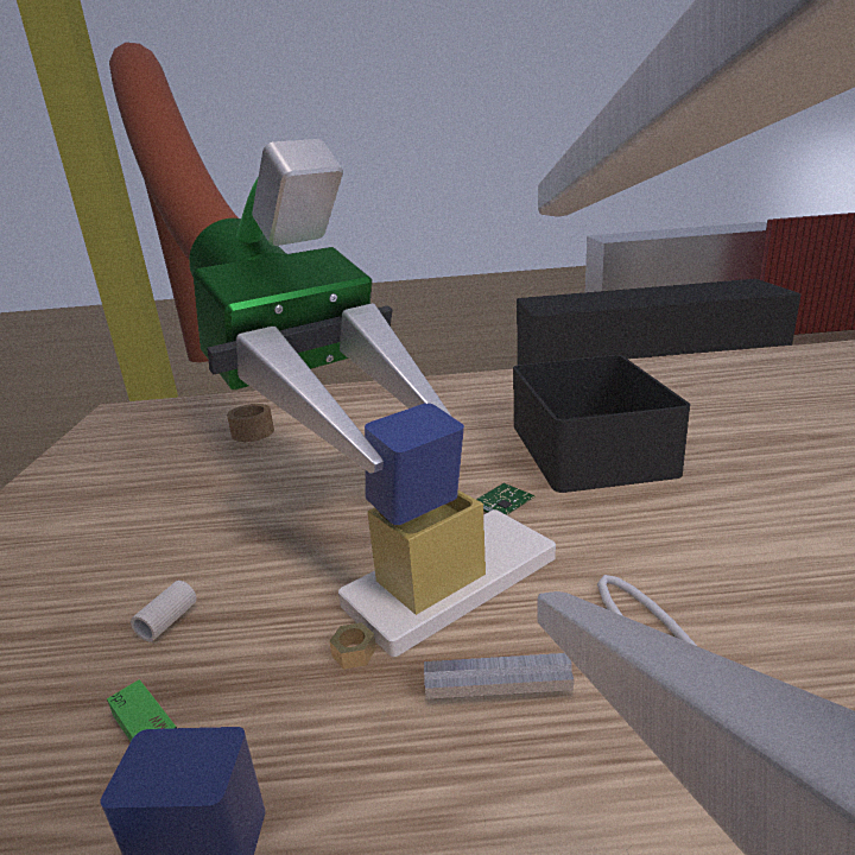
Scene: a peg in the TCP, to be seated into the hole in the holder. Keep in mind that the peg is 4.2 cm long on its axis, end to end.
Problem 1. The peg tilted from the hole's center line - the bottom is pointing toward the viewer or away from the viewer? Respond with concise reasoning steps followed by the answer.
Bottom at x=411, y=496
30 mm back along its center line: x=413, y=447
If it were straight, that would be at x=406, y=442
The difference has a component of 3.9 px toward the viewer
At about 0.89 px/mm, that's 3.9 / 0.89 = 4.4 mm
Its rear end leans asin(4.4 / 30) = 8° that way, so its bottom points away from the viewer
Answer: away

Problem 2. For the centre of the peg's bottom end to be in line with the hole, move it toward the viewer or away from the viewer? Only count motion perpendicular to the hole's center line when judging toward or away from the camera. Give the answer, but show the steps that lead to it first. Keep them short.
Bottom at x=411, y=496, hole at x=425, y=506
Gap along the axis ≈ 10.1 mm
Pushed straight in, it lands at x=413, y=513
Its miss has a component of 5.3 px toward the viewer
Scale that way ≈ 1.02 px/mm
Offset = 5.3 / 1.02 = 5.2 mm
Answer: away

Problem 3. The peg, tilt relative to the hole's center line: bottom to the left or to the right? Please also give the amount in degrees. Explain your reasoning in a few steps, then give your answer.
Bottom at x=411, y=496
30 mm back along its center line: x=413, y=447
If it were straight, that would be at x=406, y=442
The difference has a component of 6.8 px to the right
At about 2.06 px/mm, that's 6.8 / 2.06 = 3.3 mm
Its rear end leans asin(3.3 / 30) = 6° that way, so its bottom points to the left
Answer: 6° left

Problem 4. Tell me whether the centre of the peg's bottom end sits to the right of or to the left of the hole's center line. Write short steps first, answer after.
Bottom at x=411, y=496, hole at x=425, y=506
Gap along the axis ≈ 10.1 mm
Pushed straight in, it lands at x=413, y=513
Its miss has a component of 12.5 px to the left
Scale that way ≈ 1.93 px/mm
Offset = 12.5 / 1.93 = 6.5 mm
Answer: left
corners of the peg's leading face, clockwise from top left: x=361, y=495, x=425, y=468, x=460, y=496, x=395, y=527
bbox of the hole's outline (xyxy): [375, 482, 474, 534]
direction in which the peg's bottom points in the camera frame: [-0.05, 0.85, 0.52]
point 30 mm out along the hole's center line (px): x=420, y=455
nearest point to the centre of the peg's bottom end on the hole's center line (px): x=423, y=489
